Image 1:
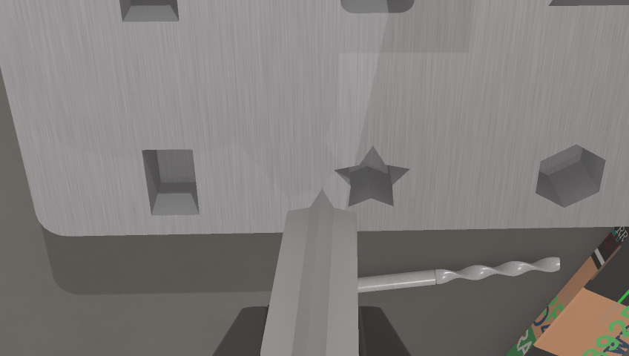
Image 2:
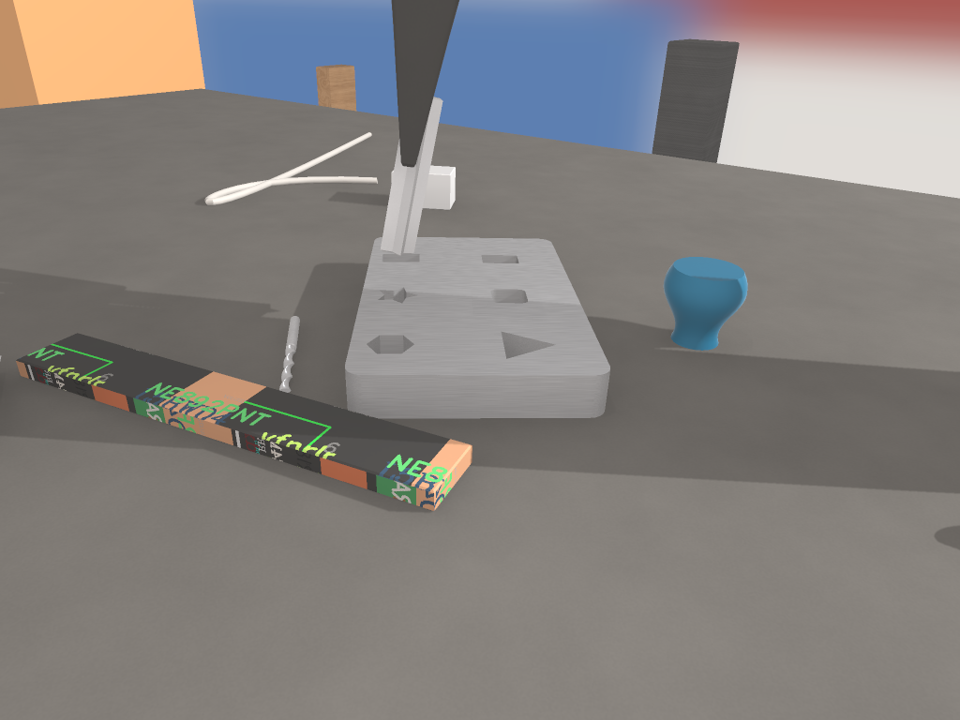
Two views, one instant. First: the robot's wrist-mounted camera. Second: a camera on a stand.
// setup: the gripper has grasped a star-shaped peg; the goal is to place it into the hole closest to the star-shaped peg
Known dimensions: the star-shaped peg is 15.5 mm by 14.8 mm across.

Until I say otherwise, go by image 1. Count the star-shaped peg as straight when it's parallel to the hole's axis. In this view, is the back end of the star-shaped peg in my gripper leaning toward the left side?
Yes
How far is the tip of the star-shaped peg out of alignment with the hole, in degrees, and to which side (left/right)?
2.2 degrees, right
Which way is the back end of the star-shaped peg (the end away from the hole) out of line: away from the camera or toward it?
Toward it
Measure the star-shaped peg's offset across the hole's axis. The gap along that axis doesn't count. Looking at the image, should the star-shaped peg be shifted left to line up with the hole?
No
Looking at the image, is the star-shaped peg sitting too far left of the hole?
Yes
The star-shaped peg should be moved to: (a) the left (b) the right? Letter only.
b
